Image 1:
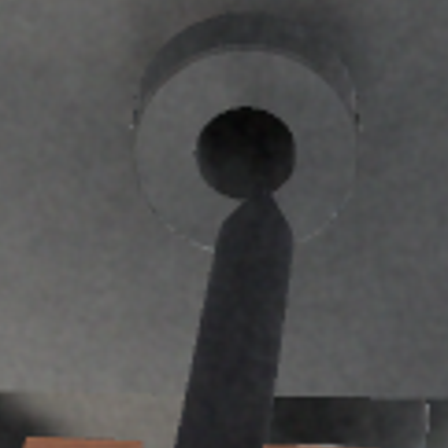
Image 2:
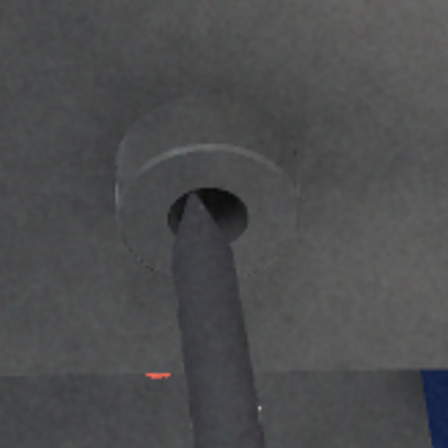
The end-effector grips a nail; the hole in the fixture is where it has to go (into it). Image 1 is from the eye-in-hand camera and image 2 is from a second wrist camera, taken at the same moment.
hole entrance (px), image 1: (246, 153)
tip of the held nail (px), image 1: (264, 191)
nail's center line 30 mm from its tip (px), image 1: (228, 407)
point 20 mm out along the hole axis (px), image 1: (246, 275)
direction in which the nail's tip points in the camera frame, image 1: [0.09, -0.39, 0.92]
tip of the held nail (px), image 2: (192, 196)
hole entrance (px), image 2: (208, 218)
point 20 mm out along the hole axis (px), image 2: (213, 387)
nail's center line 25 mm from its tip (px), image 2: (223, 404)
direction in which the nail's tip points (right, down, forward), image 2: [-0.07, -0.67, 0.74]
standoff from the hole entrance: 0.2 mm
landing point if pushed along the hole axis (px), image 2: (192, 194)
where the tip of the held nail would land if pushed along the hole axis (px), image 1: (263, 190)
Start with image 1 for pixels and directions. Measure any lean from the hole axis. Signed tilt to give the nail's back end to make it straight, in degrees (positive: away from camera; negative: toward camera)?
-2°
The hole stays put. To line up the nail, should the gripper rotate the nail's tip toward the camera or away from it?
Rotate the tip 2° away from the camera.
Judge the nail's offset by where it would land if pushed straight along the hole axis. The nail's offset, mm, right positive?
1.3 mm
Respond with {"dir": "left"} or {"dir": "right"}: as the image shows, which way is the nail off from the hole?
{"dir": "right"}
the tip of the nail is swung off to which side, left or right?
right
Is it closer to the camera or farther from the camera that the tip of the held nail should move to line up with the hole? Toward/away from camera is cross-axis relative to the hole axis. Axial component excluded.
closer
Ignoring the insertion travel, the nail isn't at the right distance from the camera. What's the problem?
It's too far from the camera.
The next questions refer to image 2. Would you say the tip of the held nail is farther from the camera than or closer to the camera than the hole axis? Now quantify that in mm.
closer, 2.9 mm
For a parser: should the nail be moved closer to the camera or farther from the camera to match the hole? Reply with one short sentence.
It should be moved farther from the camera.
